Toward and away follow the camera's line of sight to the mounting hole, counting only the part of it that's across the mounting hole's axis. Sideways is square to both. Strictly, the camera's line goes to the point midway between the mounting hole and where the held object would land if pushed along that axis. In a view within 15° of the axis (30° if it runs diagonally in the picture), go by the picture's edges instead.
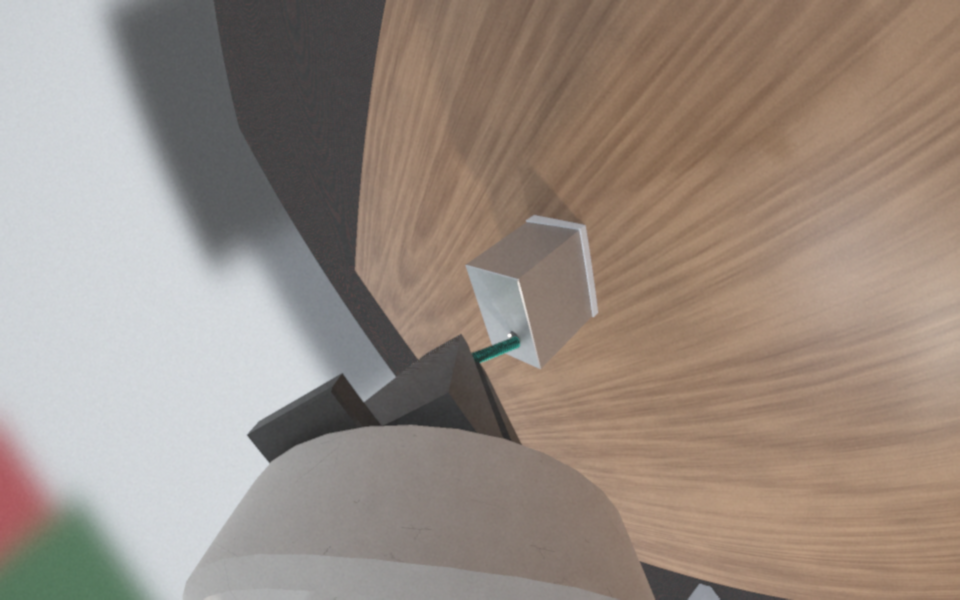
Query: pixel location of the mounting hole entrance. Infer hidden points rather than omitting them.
x=514, y=337

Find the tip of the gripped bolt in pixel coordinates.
x=516, y=342

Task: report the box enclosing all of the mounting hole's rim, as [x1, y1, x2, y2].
[509, 331, 519, 342]

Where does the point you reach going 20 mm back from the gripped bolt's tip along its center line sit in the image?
x=482, y=355

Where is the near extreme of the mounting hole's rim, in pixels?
x=516, y=335

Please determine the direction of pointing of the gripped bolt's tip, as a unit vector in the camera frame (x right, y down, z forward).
[0.82, -0.24, 0.52]

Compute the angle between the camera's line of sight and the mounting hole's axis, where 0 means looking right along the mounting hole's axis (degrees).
61°

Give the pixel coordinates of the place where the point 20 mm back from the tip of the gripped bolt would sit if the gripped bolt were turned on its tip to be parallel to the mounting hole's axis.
x=487, y=368

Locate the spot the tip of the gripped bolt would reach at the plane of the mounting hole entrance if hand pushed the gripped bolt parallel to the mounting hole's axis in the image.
x=518, y=340

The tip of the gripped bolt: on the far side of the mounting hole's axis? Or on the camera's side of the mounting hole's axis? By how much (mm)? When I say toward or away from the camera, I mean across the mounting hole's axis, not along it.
Camera's side, 0.8 mm

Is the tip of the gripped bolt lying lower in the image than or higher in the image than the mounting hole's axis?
Lower
